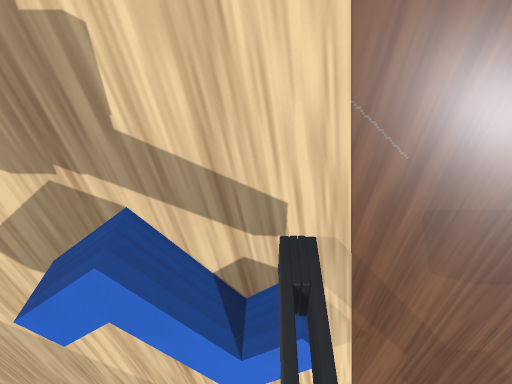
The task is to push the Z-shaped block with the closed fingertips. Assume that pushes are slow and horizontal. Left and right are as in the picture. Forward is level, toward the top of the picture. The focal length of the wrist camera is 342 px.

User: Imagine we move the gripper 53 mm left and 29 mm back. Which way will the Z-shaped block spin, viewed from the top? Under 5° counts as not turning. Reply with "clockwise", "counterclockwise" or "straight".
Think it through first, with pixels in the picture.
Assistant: The push goes from (296, 251) to (150, 300).
In the picture, it goes mostly left.
The center of mass is at (186, 308). Projected to the push's height, it's at (187, 302).
The push's line passes above the center of mass.
Pushing left, above the center of mass, turns it counterclockwise.
Answer: counterclockwise
